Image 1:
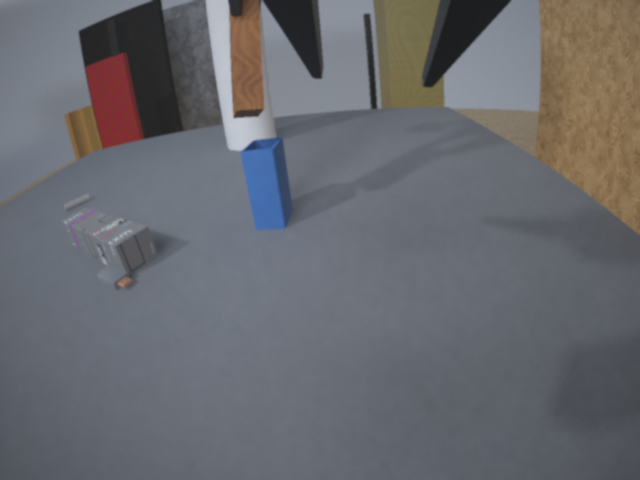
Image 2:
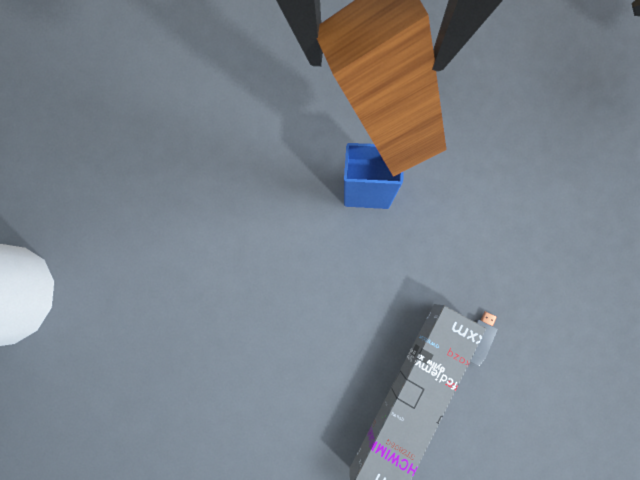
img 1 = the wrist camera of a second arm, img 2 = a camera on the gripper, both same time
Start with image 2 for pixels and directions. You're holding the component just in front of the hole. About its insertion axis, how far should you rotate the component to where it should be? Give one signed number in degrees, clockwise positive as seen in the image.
+25°
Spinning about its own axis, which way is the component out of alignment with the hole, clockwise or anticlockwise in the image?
It's out anticlockwise.
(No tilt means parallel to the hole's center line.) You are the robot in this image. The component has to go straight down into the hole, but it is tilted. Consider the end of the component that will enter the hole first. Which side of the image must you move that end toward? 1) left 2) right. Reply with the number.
1
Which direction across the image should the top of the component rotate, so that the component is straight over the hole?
Right
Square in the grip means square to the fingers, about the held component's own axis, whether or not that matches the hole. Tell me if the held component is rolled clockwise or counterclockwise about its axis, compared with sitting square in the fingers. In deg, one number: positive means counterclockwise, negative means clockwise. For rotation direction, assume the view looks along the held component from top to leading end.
27
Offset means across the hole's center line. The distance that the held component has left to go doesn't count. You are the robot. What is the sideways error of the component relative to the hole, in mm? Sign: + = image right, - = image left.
+16.1 mm
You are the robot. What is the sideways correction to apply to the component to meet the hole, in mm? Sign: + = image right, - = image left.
-16.1 mm
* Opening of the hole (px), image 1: (262, 143)
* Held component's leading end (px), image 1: (248, 113)
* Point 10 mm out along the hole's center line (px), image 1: (260, 130)
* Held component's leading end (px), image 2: (412, 148)
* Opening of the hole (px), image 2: (374, 163)
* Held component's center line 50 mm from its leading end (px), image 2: (392, 93)
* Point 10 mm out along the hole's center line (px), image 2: (375, 156)
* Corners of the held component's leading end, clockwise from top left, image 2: (380, 148), (431, 120), (446, 149), (393, 176)
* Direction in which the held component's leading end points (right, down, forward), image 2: [0.39, 0.15, 0.91]
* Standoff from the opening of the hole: 24.5 mm
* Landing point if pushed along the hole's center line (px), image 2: (403, 166)
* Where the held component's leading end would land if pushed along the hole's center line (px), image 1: (254, 150)
